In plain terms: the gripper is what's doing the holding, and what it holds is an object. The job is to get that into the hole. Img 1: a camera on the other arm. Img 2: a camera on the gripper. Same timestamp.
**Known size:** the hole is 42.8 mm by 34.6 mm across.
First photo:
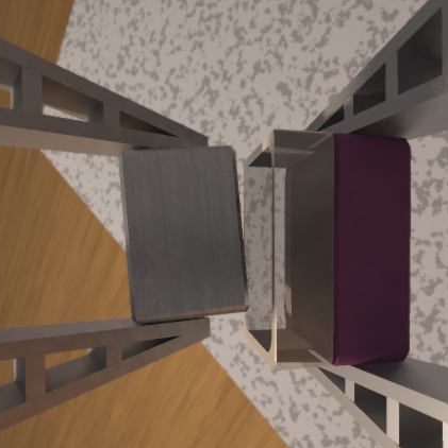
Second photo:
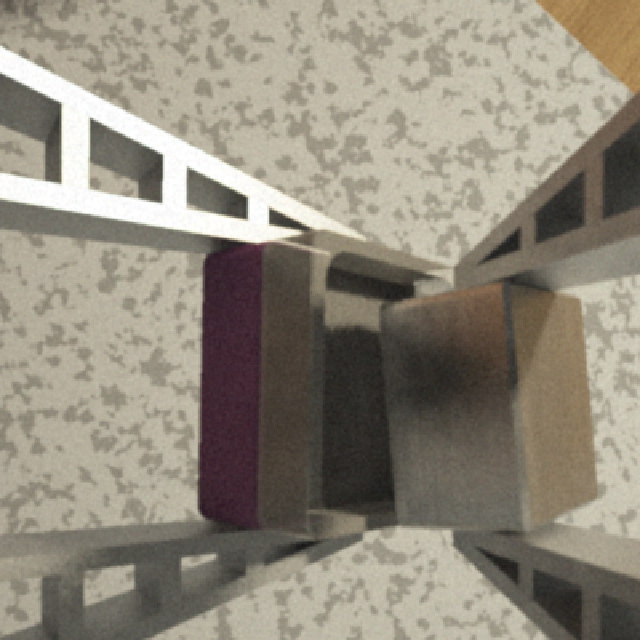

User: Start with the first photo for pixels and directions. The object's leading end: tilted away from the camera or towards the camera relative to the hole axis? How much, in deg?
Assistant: Towards, 4 degrees
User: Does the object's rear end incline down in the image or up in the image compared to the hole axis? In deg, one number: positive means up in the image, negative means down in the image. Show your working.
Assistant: Leading end at (238, 233)
20 mm back along its center line: (152, 239)
If it were straight, that would be at (152, 232)
The difference has a component of 7.3 px down in the image
At about 4.27 px/mm, that's 7.3 / 4.27 = 1.7 mm
Its rear end leans asin(1.7 / 20) = 5° that way, so its leading end points up in the image
So: -5
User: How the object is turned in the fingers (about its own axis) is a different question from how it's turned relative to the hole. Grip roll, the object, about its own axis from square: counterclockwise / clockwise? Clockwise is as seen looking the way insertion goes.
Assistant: Counterclockwise
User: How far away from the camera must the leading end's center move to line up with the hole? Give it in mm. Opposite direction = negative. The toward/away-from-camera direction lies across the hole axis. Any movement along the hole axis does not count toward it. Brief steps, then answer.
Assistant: The first photo: leading end at (238, 233), hole at (256, 249)
The second photo: leading end at (433, 411), hole at (397, 388)
Let g be the gap along the axis, d the offset away from the first photo's camera, and s the offset downward in the first photo
s ≈ -3.8 mm
In the first photo it looks 4.5 mm out along the axis: 0.98 g + 0.18 d = 4.5
In the second photo it looks 6.3 mm out along the axis: 0.75 g + 0.66 d + 0.03 s = 6.3
Solving: g = 3.5 mm, d = 5.7 mm
So: -5.7
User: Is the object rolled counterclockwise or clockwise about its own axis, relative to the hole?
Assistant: Counterclockwise
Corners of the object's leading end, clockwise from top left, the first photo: (235, 148), (249, 307), (240, 301), (228, 174)
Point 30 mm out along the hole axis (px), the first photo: (119, 249)
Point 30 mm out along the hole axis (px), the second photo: (551, 388)
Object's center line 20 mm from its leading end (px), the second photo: (535, 403)
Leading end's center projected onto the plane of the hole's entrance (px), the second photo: (417, 411)
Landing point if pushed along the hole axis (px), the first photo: (252, 233)
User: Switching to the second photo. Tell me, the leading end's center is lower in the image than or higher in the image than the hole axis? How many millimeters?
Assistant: Lower, 4.0 mm
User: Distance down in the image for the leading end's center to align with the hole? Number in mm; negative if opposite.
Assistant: -4.0
